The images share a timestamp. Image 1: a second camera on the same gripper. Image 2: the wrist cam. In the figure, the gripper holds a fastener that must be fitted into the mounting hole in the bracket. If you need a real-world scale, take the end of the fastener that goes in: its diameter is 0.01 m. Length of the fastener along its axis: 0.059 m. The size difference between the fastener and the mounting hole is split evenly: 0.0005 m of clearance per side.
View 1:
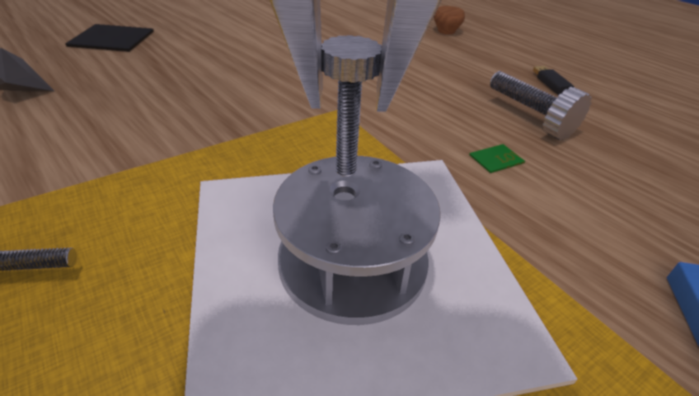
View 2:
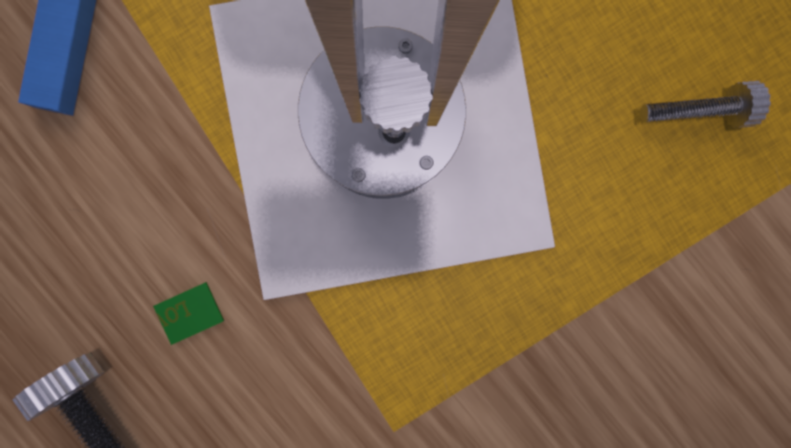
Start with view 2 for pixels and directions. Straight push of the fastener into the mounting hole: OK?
Yes. It's lined up and straight, so slide it straight in.
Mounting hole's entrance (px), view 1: (344, 190)
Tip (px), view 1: (345, 170)
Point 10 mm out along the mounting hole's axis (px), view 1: (345, 173)
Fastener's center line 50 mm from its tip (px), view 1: (350, 69)
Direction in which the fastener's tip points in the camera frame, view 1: [-0.04, 0.76, 0.65]
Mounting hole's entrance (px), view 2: (394, 131)
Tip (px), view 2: (394, 126)
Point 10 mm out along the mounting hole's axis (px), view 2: (394, 127)
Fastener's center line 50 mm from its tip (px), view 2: (395, 99)
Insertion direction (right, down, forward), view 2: [-0.01, -0.01, 1.00]
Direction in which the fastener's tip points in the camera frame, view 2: [-0.01, -0.02, 1.00]
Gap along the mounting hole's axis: 12 mm
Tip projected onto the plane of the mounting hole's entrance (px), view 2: (393, 131)
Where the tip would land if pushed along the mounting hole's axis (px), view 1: (345, 190)
